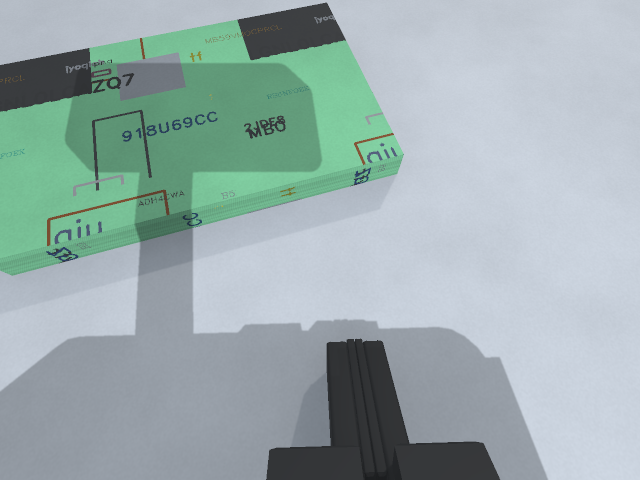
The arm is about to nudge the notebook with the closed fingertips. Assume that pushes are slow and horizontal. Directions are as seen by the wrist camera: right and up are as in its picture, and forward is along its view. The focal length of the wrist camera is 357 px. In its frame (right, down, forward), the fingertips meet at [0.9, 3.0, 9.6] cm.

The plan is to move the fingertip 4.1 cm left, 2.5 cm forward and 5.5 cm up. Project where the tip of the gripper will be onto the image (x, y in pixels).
[224, 167]

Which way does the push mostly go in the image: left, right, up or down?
up

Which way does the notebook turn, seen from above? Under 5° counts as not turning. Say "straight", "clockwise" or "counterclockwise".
straight
